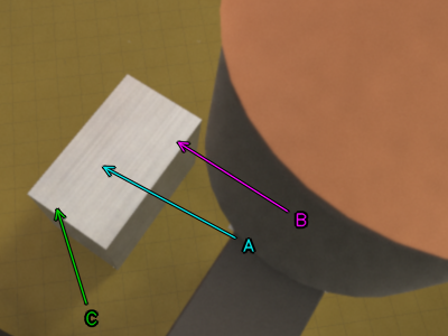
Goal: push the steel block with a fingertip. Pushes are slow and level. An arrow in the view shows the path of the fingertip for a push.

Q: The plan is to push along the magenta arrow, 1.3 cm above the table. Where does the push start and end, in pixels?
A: From [287, 211] to [178, 142]

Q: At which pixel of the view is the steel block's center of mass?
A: [122, 176]

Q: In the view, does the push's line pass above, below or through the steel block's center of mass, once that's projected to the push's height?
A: Above it

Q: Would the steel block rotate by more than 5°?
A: Yes.
